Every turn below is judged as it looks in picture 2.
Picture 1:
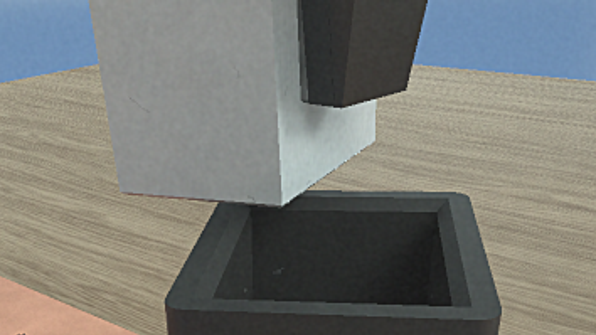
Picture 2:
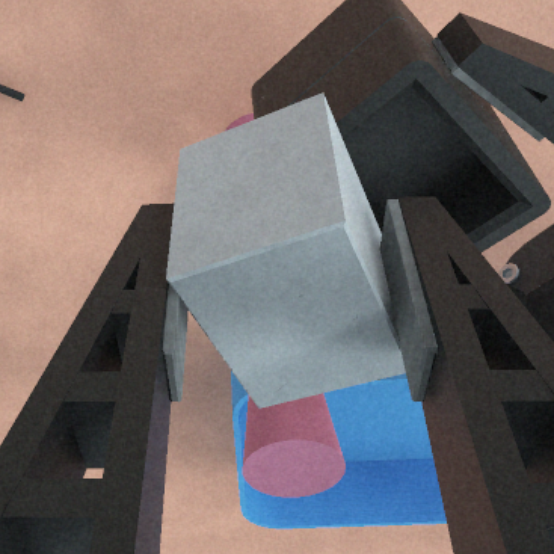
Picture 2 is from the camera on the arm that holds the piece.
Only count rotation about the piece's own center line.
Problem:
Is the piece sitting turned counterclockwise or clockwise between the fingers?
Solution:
Counterclockwise
